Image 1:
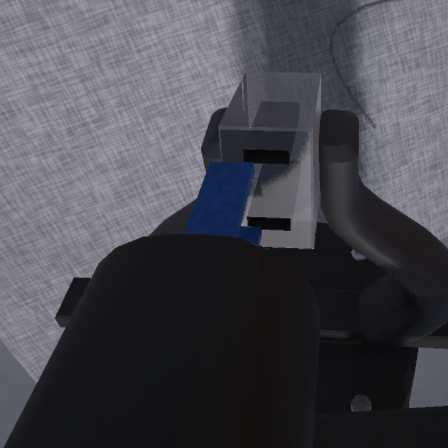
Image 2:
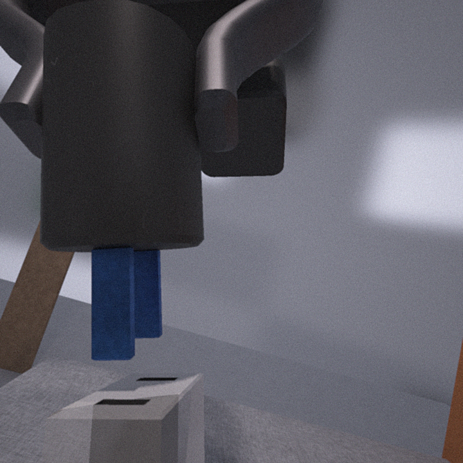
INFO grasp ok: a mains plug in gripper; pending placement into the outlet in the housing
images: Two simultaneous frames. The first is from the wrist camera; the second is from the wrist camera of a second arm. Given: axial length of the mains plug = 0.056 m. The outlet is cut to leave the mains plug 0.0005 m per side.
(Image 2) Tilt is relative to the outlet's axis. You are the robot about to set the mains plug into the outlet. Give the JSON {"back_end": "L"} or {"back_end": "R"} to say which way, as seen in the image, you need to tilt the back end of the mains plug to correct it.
{"back_end": "R"}

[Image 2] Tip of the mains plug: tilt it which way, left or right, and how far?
3° to the left

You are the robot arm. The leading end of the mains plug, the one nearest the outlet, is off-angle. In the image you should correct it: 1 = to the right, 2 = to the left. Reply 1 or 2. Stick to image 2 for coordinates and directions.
2

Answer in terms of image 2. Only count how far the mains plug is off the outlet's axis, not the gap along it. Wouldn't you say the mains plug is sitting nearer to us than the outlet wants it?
No

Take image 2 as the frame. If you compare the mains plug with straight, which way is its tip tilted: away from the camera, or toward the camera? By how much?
Away from the camera, 8 degrees

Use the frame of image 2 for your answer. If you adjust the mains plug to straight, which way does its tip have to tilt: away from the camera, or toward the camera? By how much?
Toward the camera, 8 degrees

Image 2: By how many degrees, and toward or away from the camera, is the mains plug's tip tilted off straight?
8 degrees, away from the camera.

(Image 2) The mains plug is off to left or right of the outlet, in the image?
Left

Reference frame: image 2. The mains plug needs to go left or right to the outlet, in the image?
Right

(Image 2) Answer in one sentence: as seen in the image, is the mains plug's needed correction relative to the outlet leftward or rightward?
Its needed correction is rightward.
